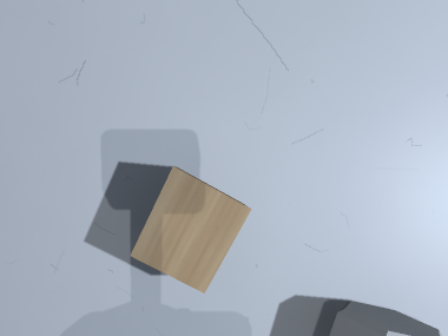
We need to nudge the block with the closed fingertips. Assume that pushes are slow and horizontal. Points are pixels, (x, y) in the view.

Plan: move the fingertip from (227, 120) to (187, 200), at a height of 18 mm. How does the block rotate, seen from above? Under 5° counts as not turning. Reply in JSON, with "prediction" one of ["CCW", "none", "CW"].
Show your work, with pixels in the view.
In the view, it goes mostly down.
The center of mass is at (190, 228).
The push's line passes left of the center of mass.
Pushing down, left of the center of mass, turns it counterclockwise.
Answer: {"prediction": "CCW"}
